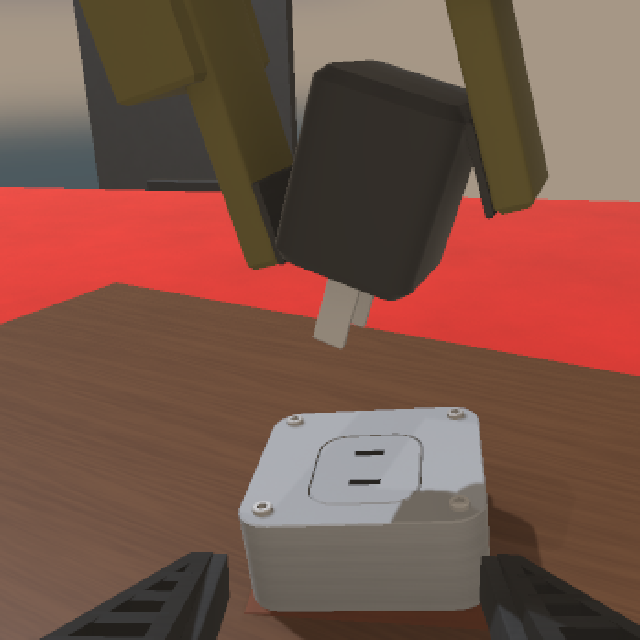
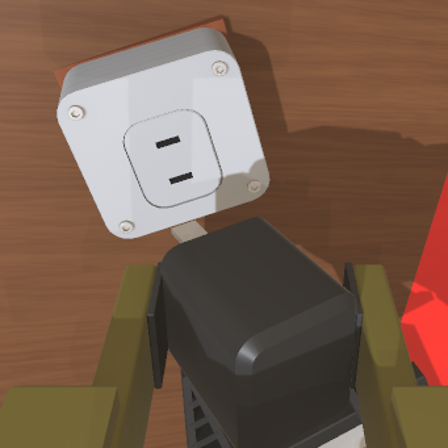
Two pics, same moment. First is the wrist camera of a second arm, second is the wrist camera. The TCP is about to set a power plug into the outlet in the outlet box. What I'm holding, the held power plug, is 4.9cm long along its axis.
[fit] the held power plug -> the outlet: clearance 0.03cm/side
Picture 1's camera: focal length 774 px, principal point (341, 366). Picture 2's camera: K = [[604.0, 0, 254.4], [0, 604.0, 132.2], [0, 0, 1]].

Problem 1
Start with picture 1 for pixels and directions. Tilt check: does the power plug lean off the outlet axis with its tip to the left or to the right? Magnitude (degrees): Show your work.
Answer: Tip at (339, 332)
30 mm back along its center line: (380, 189)
If it were straight, that would be at (322, 181)
The difference has a component of 56.3 px to the right
At about 5.42 px/mm, that's 56.3 / 5.42 = 10.4 mm
Its rear end leans asin(10.4 / 30) = 20° that way, so its tip points to the left
Final answer: 20° left

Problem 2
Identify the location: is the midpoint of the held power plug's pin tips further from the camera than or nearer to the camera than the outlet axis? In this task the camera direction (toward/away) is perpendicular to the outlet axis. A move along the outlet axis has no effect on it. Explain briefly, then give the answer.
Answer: Picture 1: tip at (339, 332), outlet at (367, 467)
Picture 2: tip at (184, 247), outlet at (174, 160)
Let g be the gap along the axis, d the offset away from picture 1's camera, and s the offset to the right in picture 1
s ≈ -2.6 mm
In picture 1 it looks 27.2 mm out along the axis: 0.87 g + 0.5 d = 27.2
In picture 2 it looks 21.5 mm out along the axis: 0.49 g - 0.83 d - 0.27 s = 21.5
Solving: g = 34.1 mm, d = -4.9 mm
Final answer: nearer

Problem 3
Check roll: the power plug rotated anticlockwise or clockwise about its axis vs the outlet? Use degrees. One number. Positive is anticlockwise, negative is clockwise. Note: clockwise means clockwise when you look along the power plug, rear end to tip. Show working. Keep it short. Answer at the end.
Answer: Across its tip, its midline runs from (325, 326) to (353, 338)
Matched to the outlet, that would run from (324, 328) to (354, 336)
So it's rolled about 14° clockwise
Final answer: -14

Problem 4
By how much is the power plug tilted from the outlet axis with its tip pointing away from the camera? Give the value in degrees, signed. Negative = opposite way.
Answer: 7

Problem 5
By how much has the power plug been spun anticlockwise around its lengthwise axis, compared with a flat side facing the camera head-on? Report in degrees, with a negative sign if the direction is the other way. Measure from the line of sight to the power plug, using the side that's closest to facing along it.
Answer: -14

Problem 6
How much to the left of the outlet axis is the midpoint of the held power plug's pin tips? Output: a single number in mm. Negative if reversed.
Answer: 2.6

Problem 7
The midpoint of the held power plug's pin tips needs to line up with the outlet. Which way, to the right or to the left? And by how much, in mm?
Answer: 2.6 mm right
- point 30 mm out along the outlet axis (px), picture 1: (353, 342)
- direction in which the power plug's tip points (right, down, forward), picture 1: [-0.25, 0.85, 0.46]
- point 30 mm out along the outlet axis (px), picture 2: (183, 219)
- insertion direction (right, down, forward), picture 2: [-0.19, -0.44, 0.88]
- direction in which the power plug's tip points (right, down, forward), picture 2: [-0.54, -0.36, 0.77]
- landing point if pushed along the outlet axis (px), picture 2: (173, 176)
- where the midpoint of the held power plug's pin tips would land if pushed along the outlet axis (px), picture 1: (356, 479)

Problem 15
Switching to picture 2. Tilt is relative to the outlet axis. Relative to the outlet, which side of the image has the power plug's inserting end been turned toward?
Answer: Left

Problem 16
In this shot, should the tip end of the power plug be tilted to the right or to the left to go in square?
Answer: It should be tilted to the right.
